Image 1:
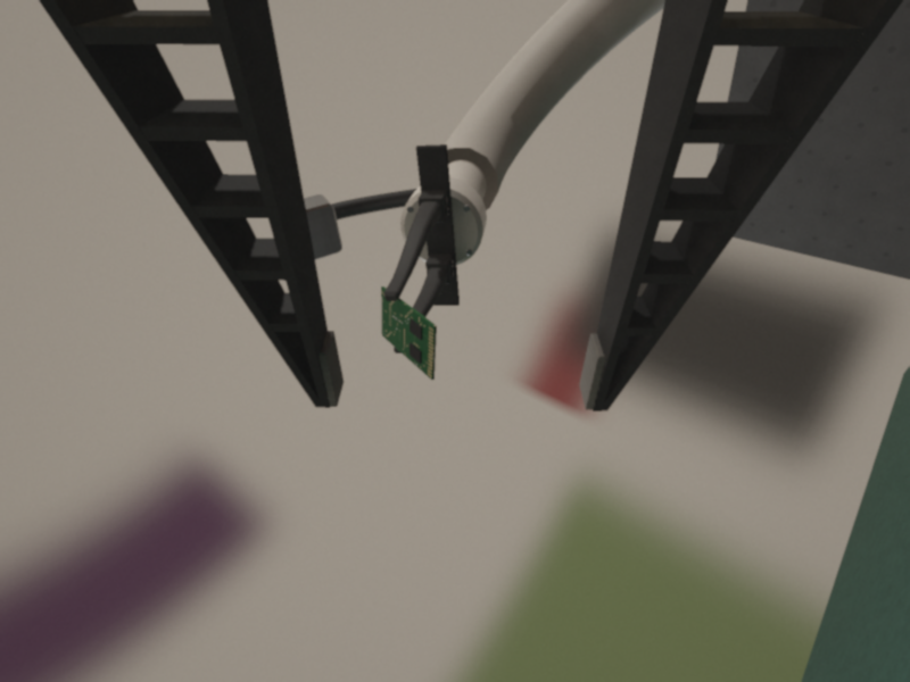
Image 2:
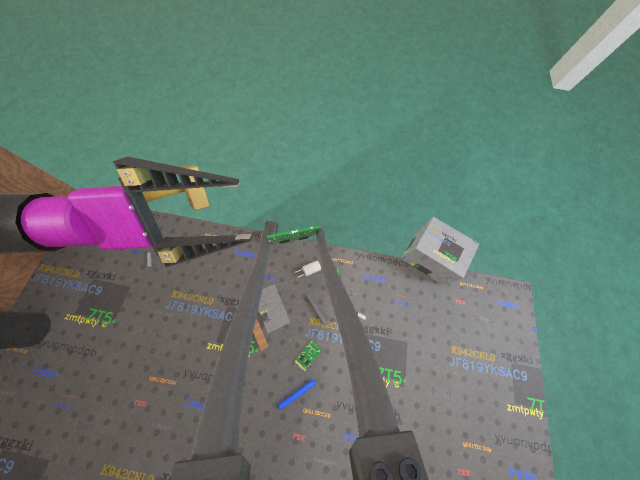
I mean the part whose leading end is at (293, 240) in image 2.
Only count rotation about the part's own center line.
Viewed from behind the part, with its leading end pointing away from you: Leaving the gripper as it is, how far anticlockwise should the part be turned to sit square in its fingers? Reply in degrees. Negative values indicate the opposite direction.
-9
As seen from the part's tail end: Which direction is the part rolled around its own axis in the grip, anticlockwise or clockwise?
Anticlockwise
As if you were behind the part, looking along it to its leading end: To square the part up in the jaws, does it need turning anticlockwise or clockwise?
Clockwise
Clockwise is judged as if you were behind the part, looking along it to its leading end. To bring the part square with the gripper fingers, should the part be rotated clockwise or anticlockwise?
Clockwise
